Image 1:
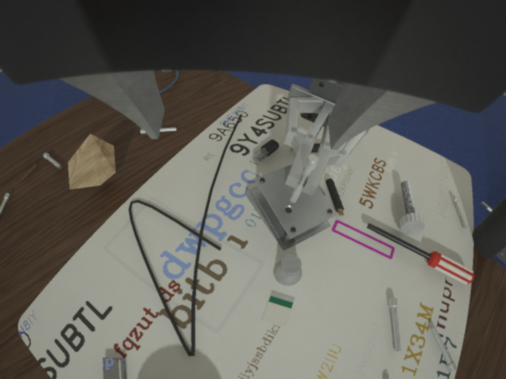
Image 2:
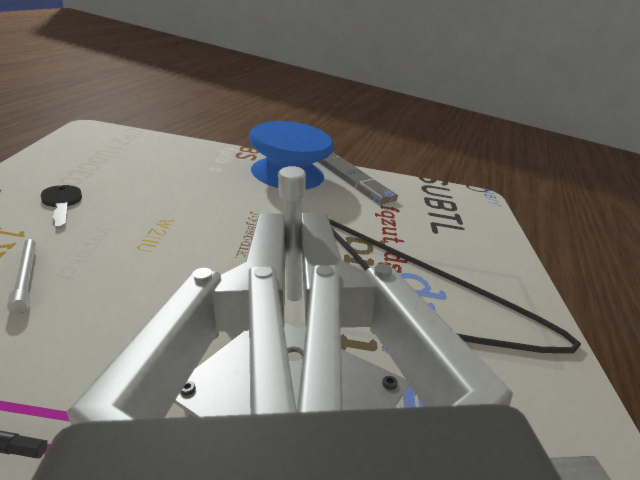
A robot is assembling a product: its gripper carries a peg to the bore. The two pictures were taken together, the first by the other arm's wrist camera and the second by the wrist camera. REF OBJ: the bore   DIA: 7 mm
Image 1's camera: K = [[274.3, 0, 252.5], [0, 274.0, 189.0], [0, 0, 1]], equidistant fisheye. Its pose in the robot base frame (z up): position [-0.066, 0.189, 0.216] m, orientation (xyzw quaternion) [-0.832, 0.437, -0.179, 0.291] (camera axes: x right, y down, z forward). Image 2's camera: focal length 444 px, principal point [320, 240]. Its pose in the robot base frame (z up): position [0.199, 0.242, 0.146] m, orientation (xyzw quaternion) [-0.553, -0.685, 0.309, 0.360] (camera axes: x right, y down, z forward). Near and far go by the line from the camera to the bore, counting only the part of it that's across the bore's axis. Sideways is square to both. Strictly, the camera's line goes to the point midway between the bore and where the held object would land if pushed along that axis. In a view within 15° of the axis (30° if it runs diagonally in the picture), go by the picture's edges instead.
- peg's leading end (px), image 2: [294, 296]
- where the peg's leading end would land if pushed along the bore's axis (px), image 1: [286, 212]
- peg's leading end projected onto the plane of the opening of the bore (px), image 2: [295, 346]
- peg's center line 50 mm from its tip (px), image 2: [291, 175]
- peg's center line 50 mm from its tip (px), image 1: [313, 159]
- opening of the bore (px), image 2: [293, 353]
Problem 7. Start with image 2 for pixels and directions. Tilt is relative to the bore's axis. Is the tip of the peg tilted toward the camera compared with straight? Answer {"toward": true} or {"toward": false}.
{"toward": false}
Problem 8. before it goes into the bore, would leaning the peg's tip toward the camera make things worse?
no
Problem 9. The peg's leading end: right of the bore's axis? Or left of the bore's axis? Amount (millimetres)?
right, 0.8 mm
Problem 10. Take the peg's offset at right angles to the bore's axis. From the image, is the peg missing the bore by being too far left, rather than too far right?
No
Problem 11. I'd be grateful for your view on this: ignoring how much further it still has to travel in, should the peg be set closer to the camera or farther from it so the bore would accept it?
closer
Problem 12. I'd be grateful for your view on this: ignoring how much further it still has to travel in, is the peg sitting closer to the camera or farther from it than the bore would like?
farther
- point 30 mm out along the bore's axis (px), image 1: [297, 193]
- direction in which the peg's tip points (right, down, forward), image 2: [-0.02, 0.82, 0.58]
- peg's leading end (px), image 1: [293, 200]
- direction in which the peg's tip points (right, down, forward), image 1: [-0.18, 0.61, 0.78]
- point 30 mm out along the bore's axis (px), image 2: [292, 289]
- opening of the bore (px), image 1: [288, 209]
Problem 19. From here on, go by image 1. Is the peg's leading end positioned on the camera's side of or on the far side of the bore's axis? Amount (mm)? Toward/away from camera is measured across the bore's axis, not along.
camera's side, 4.1 mm
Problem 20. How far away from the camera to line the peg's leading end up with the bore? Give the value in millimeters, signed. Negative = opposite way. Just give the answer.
4.1
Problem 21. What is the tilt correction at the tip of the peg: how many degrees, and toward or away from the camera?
7.2° away from the camera
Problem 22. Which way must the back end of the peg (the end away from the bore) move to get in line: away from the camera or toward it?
Toward it
